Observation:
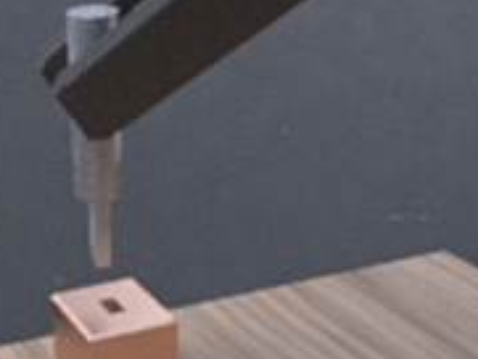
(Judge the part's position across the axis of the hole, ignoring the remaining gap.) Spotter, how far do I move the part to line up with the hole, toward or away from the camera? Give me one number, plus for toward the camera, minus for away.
+3.2 mm
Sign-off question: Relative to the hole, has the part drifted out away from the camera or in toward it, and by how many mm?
Out away from the camera, 3.2 mm
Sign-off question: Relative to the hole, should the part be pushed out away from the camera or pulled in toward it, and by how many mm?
In toward the camera, 3.2 mm
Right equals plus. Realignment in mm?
1.3 mm
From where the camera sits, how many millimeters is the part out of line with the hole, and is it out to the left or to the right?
1.3 mm, to the left
